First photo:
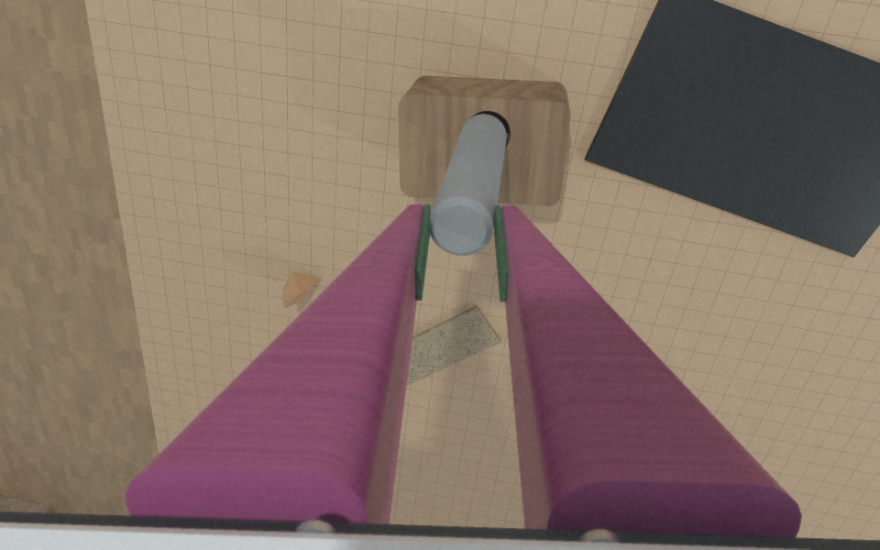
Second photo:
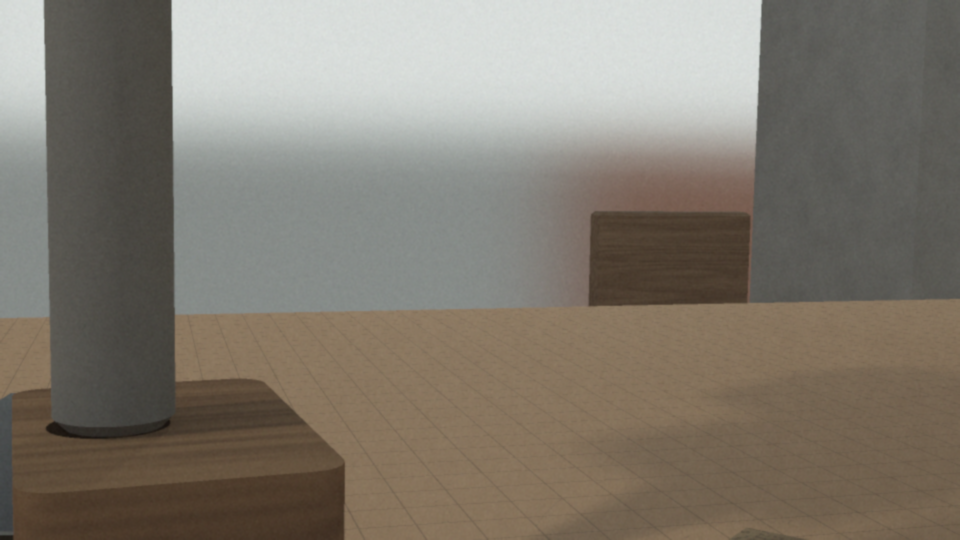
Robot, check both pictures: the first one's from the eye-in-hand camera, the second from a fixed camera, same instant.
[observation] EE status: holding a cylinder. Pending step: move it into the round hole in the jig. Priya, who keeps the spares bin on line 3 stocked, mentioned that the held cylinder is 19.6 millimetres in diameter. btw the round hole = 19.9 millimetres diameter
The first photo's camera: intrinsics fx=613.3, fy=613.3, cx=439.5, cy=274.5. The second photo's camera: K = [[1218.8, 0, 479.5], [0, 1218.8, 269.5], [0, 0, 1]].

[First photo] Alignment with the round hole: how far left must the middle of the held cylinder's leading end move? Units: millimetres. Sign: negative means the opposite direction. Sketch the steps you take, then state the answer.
Tip at (483, 135), round hole at (487, 133)
Gap along the axis ≈ 0.2 mm
Pushed straight in, it lands at (483, 135)
Its miss has a component of 2.9 px left
Scale that way ≈ 2.33 px/mm
Offset = 2.9 / 2.33 = 1.2 mm
Answer: -1.2

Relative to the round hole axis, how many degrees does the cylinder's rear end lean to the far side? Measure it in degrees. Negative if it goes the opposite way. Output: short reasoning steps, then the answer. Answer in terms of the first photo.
If it were straight, the cylinder would be seen about 17° from end-on
It's seen about 17° from end-on
Its rear end leans 17 - 17 = 0°
Answer: 0

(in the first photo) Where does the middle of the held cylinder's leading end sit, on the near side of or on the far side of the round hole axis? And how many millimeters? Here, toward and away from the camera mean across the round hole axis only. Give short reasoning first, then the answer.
The first photo: tip at (483, 135), round hole at (487, 133)
The second photo: tip at (114, 425), round hole at (108, 424)
Let g be the gap along the axis, d the offset away from the first photo's camera, and s the offset to the right in the first photo
s ≈ -1.2 mm
In the first photo it looks 1.0 mm out along the axis: 0.29 g + 0.96 d + 0.01 s = 1.0
In the second photo it looks -0.2 mm out along the axis: 0.98 g - 0.03 d + 0.22 s = -0.2
Solving: g = 0.1 mm, d = 1.0 mm
Answer: 1.0 mm to the far side
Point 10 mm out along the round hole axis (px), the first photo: (485, 141)
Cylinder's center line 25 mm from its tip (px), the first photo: (479, 154)
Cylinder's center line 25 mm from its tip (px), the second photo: (112, 275)
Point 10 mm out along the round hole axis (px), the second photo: (108, 365)
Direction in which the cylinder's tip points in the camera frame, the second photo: [-0.02, 0.99, 0.10]
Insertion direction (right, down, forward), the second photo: [-0.02, 0.99, 0.10]
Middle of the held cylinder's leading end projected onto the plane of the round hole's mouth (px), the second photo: (114, 426)
